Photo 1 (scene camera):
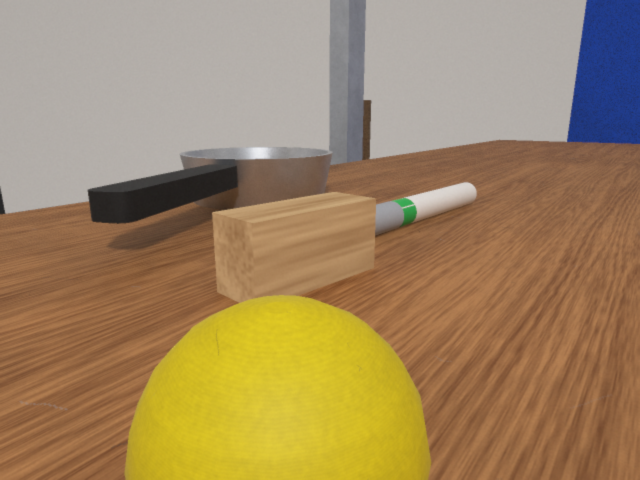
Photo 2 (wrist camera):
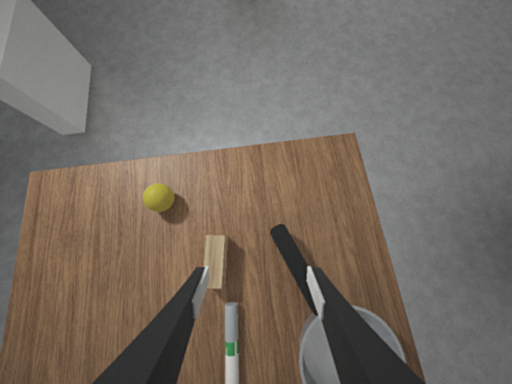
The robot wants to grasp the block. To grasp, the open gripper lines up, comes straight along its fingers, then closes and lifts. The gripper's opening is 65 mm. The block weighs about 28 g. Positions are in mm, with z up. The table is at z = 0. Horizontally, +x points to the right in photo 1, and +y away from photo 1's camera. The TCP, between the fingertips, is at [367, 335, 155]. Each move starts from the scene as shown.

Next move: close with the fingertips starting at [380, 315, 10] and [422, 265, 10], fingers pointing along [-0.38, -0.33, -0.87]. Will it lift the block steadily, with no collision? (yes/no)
yes

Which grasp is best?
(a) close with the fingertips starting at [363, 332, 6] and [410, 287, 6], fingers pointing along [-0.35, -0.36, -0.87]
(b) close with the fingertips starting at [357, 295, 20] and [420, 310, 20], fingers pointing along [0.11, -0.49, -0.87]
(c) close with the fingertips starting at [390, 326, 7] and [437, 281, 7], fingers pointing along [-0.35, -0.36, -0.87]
(c)

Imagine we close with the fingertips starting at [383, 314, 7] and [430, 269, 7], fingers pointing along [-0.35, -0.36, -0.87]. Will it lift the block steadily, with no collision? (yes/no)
yes

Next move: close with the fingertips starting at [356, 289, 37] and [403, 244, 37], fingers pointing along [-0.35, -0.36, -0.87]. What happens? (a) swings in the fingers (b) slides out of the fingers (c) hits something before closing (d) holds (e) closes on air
e

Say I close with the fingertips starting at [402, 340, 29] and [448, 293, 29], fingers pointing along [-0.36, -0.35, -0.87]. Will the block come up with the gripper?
Yes.

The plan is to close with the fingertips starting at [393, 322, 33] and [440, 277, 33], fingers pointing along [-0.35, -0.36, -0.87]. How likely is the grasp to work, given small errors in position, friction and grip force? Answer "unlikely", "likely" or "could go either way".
could go either way

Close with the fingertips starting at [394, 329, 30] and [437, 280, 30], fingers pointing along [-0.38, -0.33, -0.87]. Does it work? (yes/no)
yes

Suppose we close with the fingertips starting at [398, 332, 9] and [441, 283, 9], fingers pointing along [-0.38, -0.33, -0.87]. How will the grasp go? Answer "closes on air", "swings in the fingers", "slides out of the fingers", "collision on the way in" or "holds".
holds
